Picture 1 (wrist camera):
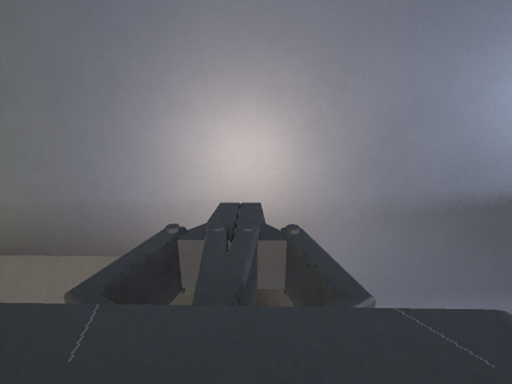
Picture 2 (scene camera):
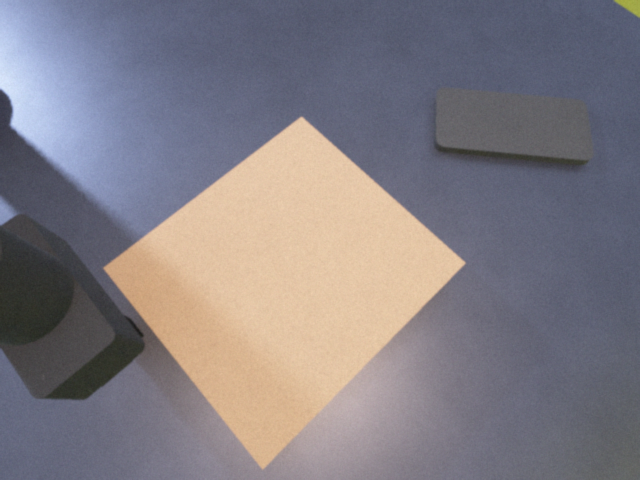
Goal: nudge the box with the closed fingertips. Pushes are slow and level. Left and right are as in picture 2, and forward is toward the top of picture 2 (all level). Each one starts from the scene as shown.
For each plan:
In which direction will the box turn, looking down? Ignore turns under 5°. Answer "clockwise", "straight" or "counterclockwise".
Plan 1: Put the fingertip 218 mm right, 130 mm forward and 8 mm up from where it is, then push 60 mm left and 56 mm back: straight
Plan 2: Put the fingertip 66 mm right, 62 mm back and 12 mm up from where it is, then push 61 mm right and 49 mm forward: counterclockwise
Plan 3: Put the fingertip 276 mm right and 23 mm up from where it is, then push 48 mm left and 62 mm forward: counterclockwise
